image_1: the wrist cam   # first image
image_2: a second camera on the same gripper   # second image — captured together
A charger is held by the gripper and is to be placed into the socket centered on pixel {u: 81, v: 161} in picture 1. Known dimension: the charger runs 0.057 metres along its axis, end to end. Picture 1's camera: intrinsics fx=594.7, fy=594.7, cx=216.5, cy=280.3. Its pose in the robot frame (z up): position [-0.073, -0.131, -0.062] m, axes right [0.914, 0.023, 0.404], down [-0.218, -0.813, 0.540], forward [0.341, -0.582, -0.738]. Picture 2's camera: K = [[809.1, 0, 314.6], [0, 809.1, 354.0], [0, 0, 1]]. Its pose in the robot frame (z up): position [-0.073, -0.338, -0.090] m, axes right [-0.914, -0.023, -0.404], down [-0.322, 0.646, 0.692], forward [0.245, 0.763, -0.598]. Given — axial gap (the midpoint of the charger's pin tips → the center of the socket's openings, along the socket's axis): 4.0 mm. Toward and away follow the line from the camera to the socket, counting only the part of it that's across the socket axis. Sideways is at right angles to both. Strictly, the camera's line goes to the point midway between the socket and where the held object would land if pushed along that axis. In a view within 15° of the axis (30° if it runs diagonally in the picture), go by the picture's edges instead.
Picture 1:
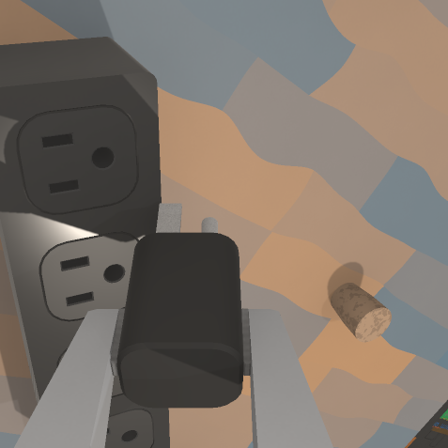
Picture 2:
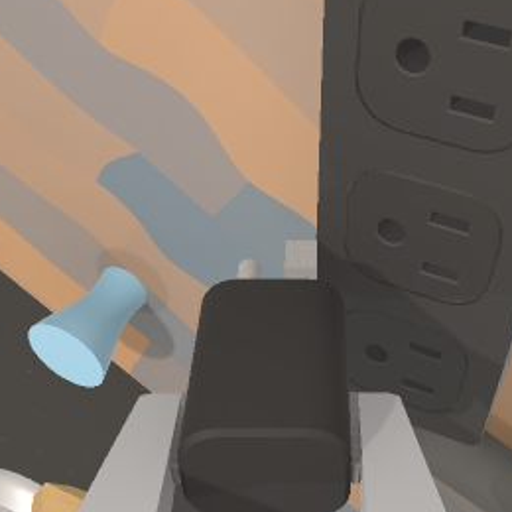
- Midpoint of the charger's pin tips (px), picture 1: [189, 222]
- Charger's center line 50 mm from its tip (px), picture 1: [182, 354]
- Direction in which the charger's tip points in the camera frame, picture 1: [0.00, -0.68, 0.73]
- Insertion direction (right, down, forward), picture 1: [-0.40, -0.54, 0.74]
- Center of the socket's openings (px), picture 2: [399, 362]
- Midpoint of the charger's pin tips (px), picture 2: [277, 266]
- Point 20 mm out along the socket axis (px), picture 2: [367, 428]
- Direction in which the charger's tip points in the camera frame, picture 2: [0.00, -0.68, 0.73]
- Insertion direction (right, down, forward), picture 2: [0.40, -0.69, 0.60]
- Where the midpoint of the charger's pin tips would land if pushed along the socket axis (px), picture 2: [285, 255]
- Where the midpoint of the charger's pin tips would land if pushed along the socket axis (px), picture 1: [184, 216]
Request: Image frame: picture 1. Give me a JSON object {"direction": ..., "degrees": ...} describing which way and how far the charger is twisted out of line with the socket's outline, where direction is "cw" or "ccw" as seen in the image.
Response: {"direction": "ccw", "degrees": 3}
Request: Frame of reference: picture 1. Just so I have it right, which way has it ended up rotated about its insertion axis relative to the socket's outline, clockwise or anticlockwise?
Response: Anticlockwise
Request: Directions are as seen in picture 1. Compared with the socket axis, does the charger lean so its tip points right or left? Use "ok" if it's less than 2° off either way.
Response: Right
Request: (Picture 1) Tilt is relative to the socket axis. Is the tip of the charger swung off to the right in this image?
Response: Yes.
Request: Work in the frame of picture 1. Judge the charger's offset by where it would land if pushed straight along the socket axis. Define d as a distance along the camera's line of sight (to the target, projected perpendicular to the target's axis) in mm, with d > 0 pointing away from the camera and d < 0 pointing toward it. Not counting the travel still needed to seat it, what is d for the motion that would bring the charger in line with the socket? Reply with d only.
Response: -32.9
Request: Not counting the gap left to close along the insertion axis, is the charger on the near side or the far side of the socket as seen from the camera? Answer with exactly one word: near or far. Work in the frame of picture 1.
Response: far
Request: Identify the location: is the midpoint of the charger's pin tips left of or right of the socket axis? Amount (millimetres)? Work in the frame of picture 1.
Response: Right, 14.6 mm
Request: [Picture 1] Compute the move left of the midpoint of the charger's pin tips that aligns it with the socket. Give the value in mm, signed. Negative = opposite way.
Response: 14.6
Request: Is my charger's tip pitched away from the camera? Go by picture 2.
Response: Yes.
